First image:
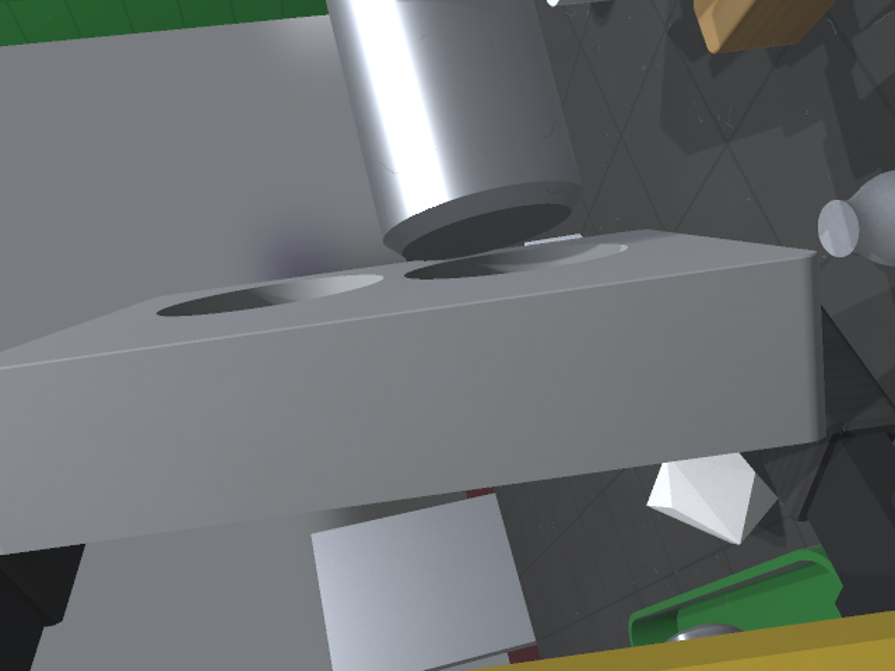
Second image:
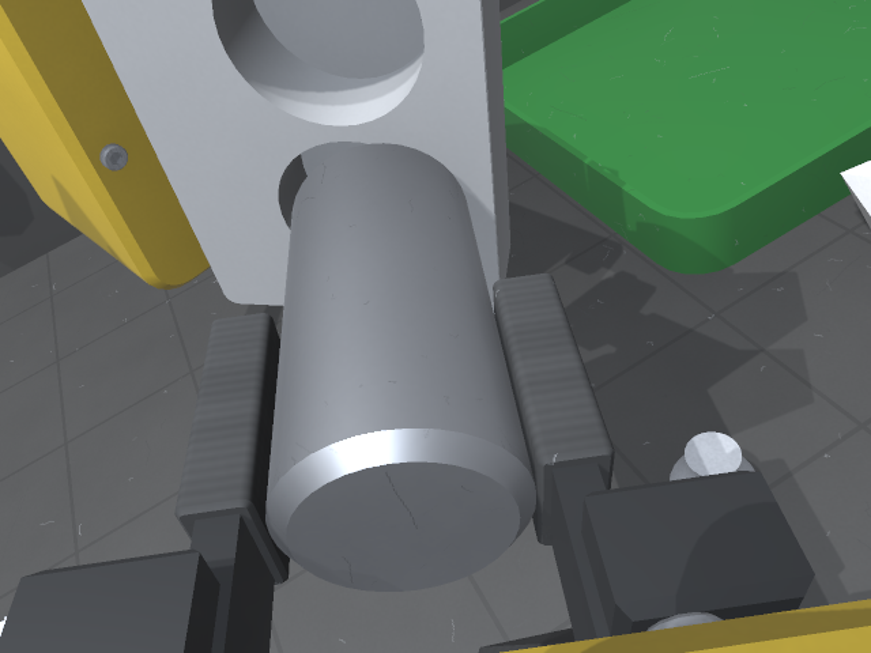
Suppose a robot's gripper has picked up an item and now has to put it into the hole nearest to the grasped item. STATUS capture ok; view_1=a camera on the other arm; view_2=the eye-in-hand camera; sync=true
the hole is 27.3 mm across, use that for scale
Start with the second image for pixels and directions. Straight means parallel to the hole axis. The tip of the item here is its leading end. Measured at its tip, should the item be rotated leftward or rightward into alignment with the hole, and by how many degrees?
Rightward, 12°

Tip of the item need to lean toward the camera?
Yes

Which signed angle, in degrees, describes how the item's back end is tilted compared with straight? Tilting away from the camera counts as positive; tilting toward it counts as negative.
-12°

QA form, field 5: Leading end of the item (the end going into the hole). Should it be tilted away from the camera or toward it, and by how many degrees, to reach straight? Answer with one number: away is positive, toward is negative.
-12°

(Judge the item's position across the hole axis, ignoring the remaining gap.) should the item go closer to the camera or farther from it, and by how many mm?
farther from the camera, 4.2 mm

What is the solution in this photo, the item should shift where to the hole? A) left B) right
A

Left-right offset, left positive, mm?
-2.7 mm

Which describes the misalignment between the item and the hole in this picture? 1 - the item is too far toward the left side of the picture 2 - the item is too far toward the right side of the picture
2
